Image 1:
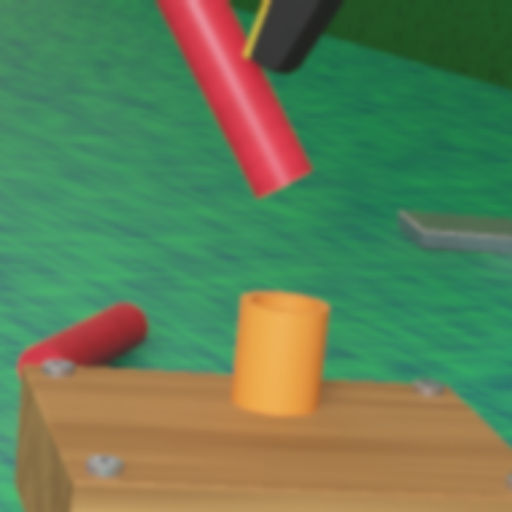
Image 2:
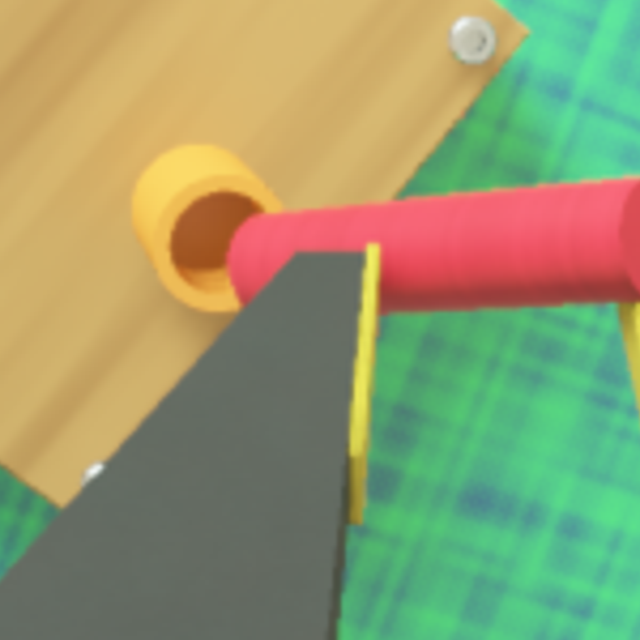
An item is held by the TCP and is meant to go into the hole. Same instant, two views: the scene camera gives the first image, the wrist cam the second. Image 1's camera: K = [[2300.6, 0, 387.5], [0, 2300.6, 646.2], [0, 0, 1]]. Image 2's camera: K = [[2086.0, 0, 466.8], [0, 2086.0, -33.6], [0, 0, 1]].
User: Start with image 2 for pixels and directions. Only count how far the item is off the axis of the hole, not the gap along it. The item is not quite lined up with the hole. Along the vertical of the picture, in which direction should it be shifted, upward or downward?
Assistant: Downward
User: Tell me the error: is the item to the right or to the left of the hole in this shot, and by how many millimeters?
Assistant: To the right, 1.1 millimeters
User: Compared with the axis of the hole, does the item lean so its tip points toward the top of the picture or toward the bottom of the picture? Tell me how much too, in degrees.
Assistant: 12° down
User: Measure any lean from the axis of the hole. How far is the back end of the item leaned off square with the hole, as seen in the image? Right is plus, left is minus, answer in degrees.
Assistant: 32°
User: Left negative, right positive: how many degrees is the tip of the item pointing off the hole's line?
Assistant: -32°
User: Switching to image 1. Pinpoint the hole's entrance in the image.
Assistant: (285, 302)
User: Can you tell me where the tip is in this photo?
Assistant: (284, 184)
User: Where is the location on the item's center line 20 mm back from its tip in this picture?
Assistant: (228, 72)
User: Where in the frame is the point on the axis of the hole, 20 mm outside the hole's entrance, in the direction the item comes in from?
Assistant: (298, 184)
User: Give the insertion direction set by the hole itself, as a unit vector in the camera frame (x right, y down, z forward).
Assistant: [-0.12, 0.93, 0.35]
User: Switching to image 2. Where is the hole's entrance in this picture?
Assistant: (222, 242)
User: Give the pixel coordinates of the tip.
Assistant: (268, 266)
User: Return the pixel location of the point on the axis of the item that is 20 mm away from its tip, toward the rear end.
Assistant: (414, 256)
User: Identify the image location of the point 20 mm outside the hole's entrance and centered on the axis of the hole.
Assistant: (257, 289)
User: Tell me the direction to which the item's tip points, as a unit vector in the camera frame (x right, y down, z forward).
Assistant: [-0.74, 0.14, 0.66]
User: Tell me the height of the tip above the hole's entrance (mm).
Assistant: 19.9
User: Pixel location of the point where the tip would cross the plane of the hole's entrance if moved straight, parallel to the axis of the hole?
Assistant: (232, 222)
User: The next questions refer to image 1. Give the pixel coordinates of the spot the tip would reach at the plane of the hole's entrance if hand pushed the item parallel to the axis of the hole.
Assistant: (272, 302)
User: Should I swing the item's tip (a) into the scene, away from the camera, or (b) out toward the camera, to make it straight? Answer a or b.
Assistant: a
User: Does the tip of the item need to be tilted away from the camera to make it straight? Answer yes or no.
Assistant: yes
